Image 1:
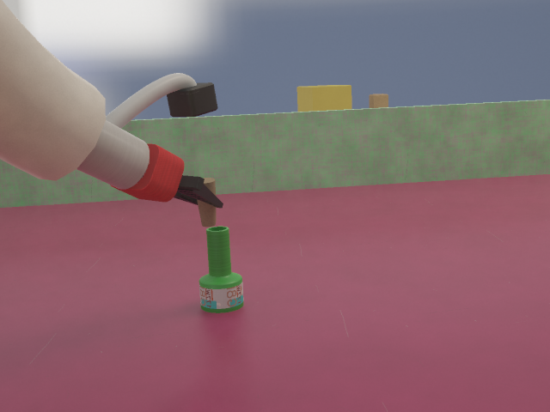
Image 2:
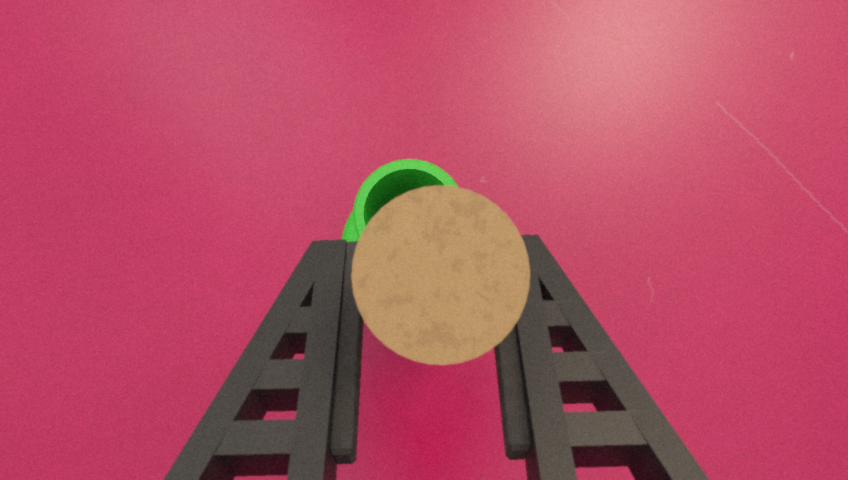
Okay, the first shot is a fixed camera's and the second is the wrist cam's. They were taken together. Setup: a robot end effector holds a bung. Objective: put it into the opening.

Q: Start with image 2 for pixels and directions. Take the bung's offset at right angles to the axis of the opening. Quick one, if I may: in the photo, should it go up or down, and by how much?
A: Up, 11 mm

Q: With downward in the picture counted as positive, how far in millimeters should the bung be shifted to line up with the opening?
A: -11 mm

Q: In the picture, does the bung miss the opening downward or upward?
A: It misses downward in the picture.

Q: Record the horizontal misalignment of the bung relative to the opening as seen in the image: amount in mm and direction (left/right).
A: 1 mm right

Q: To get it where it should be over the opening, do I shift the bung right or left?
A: left

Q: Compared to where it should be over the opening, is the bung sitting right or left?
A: right

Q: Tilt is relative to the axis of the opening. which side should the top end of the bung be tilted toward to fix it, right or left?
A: left

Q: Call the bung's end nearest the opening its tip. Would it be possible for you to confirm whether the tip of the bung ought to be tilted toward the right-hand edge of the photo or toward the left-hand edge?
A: It ought to be tilted toward the right-hand edge.

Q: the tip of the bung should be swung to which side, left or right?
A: right

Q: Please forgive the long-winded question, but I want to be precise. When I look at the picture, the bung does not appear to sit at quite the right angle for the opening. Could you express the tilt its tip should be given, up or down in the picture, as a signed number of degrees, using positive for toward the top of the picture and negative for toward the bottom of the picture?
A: -6°

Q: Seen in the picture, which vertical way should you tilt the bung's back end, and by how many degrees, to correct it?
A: Up, 6°

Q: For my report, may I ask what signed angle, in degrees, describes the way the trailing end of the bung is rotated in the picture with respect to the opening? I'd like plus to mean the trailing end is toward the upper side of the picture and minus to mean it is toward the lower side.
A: -6°
